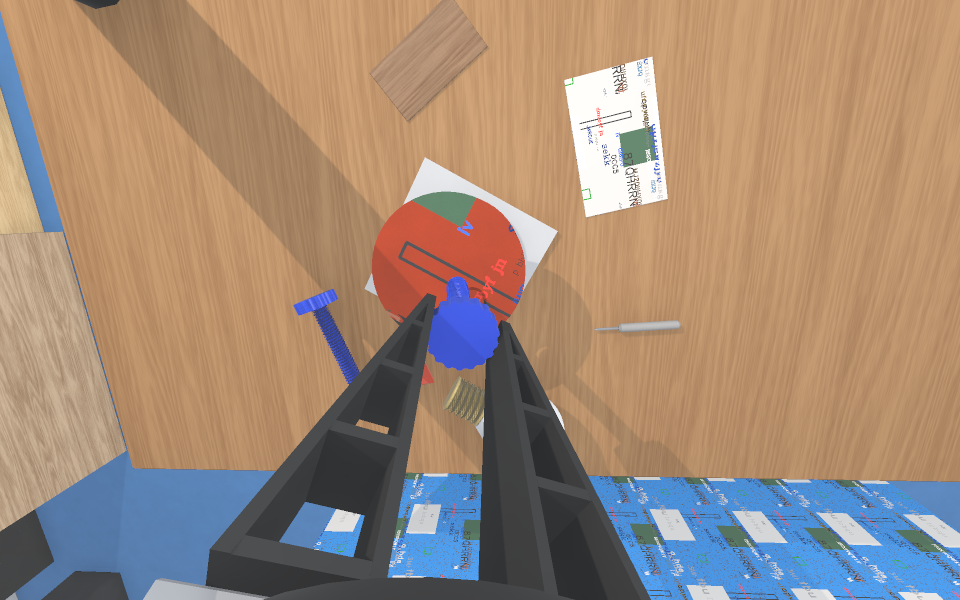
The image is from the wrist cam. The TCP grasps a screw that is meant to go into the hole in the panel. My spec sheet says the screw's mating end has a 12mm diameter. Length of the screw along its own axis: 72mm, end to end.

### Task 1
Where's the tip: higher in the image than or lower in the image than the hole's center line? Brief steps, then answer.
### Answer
Tip at (457, 286), hole at (472, 301)
Gap along the axis ≈ 7.4 mm
Pushed straight in, it lands at (458, 283)
Its miss has a component of 17.0 px up in the image
Scale that way ≈ 1.67 px/mm
Offset = 17.0 / 1.67 = 10.2 mm
Answer: higher
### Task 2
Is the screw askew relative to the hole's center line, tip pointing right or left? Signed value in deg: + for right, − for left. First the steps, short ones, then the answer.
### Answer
Tip at (457, 286)
50 mm back along its center line: (460, 317)
If it were straight, that would be at (443, 308)
The difference has a component of 16.7 px right
At about 2.28 px/mm, that's 16.7 / 2.28 = 7.3 mm
Its tail end leans asin(7.3 / 50) = 8° that way, so its tip points left
Answer: -8
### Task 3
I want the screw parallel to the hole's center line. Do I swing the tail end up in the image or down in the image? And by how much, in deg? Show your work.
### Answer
Tip at (457, 286)
50 mm back along its center line: (460, 317)
If it were straight, that would be at (443, 308)
The difference has a component of 8.7 px down in the image
At about 2.21 px/mm, that's 8.7 / 2.21 = 3.9 mm
Its tail end leans asin(3.9 / 50) = 4° that way, so its tip points up in the image
Answer: up, 4 degrees
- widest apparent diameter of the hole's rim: 21 px
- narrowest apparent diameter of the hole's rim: 21 px
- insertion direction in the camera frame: [0.06, -0.25, 0.97]
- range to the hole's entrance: 22.3 cm
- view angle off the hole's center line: 14 degrees
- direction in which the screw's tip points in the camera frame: [-0.09, -0.32, 0.94]
